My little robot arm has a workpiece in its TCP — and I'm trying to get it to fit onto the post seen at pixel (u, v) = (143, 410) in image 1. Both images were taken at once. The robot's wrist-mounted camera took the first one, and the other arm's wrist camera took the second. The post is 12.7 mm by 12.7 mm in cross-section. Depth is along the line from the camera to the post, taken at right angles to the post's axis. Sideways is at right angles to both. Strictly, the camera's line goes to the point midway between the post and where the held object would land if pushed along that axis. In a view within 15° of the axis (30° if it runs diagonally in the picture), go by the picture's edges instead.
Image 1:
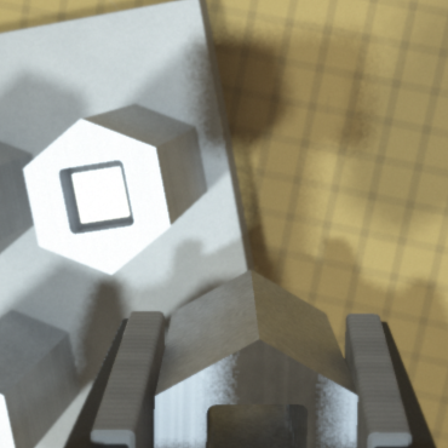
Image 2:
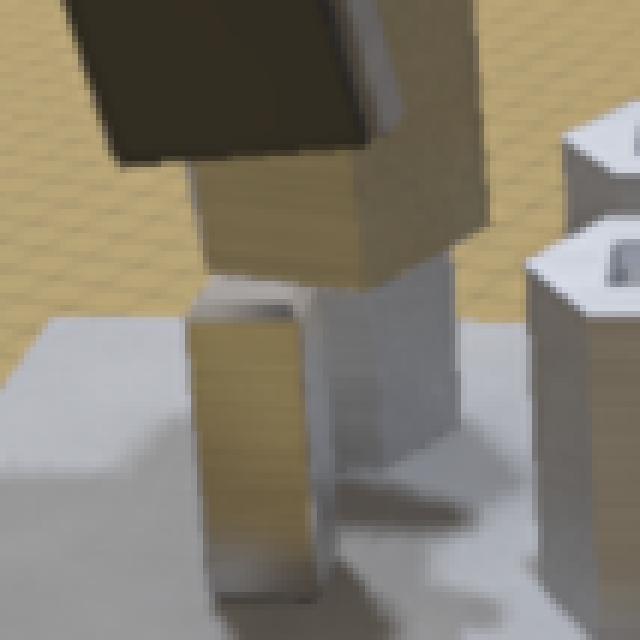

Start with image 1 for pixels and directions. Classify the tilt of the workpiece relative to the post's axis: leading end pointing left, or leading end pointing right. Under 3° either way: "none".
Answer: Left
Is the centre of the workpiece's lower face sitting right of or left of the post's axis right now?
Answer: Right
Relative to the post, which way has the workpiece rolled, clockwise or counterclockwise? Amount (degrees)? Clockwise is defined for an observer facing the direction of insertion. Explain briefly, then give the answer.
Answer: Across its leading end, its midline runs from (171, 355) to (324, 355)
Matched to the post, that would run from (172, 369) to (323, 341)
So it's rolled about 11° clockwise
Final answer: 11° clockwise
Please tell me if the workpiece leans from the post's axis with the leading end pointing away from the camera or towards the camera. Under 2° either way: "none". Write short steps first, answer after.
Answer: Leading end at (248, 355)
30 mm back along its center line: (254, 429)
If it were straight, that would be at (216, 434)
The difference has a component of 21.6 px towards the camera
At about 6.74 px/mm, that's 21.6 / 6.74 = 3.2 mm
Its tail end leans asin(3.2 / 30) = 6° that way, so its leading end points away from the camera
Final answer: Away
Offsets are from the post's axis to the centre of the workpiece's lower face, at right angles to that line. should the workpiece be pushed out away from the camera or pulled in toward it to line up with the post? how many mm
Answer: pushed out away from the camera, 28.5 mm
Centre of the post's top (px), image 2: (252, 284)
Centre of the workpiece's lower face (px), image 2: (337, 211)
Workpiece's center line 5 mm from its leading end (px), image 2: (332, 165)
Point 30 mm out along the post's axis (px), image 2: (231, 12)
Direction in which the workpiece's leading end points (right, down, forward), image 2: [0.09, 0.90, 0.43]
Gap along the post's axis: 18.3 mm
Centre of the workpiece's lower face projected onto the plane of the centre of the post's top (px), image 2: (349, 392)
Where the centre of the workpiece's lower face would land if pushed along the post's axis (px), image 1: (262, 320)
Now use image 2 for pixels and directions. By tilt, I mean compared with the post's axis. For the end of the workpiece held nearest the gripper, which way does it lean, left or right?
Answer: left
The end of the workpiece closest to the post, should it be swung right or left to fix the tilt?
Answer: It should be swung left.
